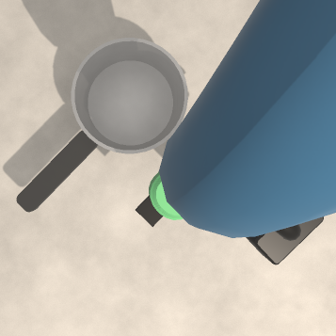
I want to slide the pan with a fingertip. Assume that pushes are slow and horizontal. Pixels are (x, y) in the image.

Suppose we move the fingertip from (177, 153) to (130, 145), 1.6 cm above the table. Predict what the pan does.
It slides, and turns clockwise by about 15° (seen from above).
